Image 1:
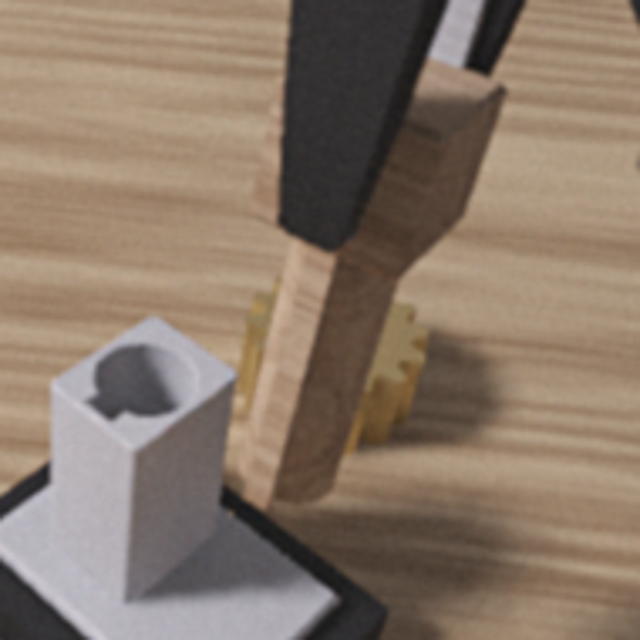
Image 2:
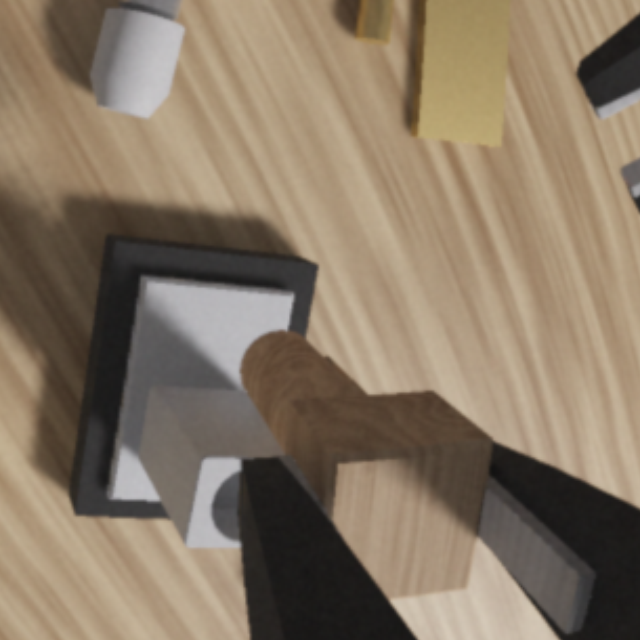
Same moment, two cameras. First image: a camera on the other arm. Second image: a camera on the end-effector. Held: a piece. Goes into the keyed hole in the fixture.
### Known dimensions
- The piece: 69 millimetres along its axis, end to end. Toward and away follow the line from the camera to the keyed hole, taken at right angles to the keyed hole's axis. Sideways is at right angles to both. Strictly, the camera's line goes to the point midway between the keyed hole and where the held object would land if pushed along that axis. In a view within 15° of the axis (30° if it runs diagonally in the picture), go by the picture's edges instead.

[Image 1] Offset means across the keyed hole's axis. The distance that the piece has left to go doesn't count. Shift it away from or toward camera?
Away
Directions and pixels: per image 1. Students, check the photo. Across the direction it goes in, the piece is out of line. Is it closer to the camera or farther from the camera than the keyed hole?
Closer
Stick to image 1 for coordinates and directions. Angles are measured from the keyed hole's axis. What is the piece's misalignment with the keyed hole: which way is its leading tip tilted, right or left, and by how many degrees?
Left, 3.7 degrees
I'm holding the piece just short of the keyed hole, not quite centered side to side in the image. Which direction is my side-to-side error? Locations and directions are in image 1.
Rightward.
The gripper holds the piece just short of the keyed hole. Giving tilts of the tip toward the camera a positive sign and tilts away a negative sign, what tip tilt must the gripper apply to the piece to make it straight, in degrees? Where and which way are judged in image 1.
-6.7°
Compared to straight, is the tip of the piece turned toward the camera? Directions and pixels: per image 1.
Yes
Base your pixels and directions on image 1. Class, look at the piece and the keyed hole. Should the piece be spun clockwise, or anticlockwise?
clockwise
